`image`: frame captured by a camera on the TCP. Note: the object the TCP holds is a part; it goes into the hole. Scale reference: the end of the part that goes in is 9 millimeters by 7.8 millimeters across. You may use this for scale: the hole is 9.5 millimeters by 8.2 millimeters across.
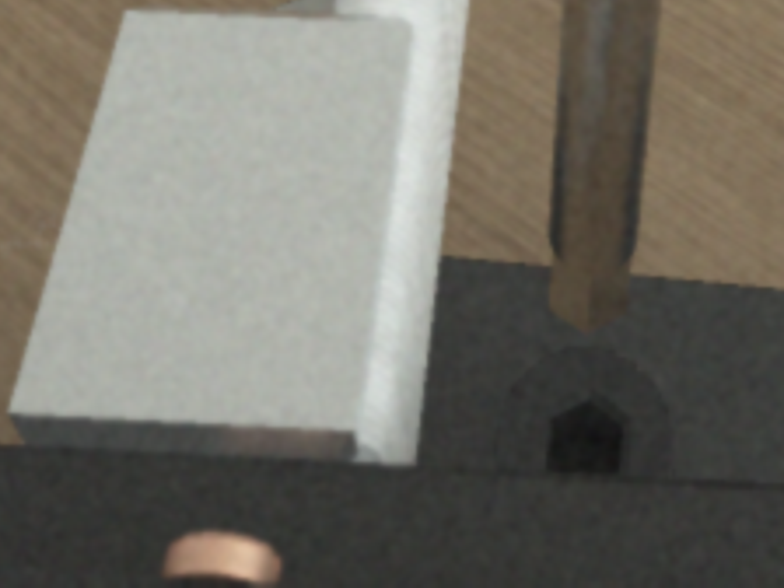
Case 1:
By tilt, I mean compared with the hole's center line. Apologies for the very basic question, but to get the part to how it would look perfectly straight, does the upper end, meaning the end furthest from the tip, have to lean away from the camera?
No

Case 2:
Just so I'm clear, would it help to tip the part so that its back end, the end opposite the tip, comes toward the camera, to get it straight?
Yes

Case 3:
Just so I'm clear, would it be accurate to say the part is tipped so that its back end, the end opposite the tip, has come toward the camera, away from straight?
No

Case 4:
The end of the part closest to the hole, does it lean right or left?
It leans left.

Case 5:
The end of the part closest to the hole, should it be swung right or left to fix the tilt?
It should be swung right.

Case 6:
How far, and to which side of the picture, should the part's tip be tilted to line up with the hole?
3° to the right

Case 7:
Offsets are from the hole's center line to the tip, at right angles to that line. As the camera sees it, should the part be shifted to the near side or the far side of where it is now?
the near side

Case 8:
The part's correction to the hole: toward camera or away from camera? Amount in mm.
Toward camera, 3 mm.

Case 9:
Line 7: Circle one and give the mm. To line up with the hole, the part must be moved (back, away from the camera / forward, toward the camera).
Forward, toward the camera, 3 mm
